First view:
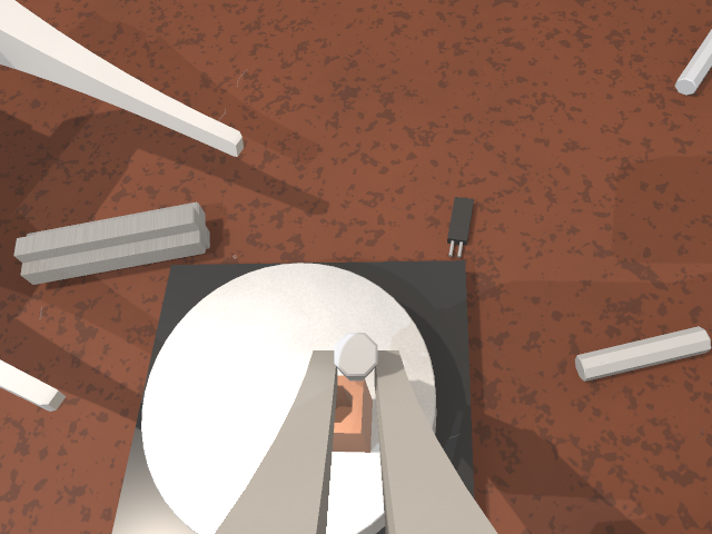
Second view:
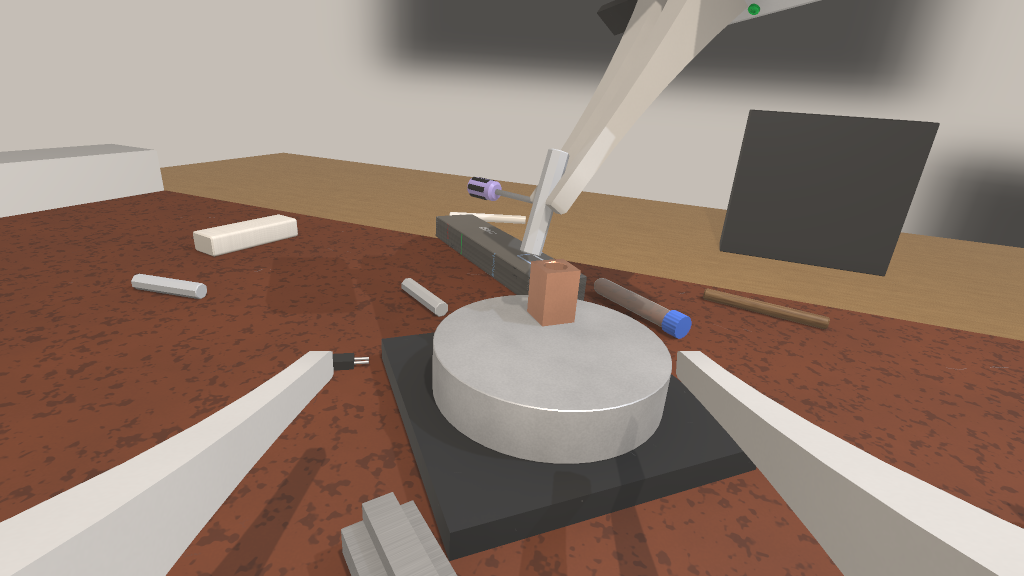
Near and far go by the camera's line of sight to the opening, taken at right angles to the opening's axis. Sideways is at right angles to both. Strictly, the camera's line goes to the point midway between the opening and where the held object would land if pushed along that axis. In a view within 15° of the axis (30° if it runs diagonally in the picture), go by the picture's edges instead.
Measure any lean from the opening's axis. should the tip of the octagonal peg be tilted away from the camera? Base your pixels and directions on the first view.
no
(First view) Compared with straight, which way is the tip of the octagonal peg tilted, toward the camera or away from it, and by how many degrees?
Away from the camera, 18.2°
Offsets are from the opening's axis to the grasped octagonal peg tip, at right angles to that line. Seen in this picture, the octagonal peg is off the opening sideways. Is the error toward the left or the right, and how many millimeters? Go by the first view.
Toward the right, 10 mm
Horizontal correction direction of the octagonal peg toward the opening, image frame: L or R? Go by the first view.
L
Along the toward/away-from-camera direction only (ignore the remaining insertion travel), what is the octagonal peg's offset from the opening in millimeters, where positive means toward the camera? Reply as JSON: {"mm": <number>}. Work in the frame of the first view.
{"mm": -6}
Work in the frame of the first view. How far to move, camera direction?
6 mm toward the camera.
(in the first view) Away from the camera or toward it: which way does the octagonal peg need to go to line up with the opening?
toward
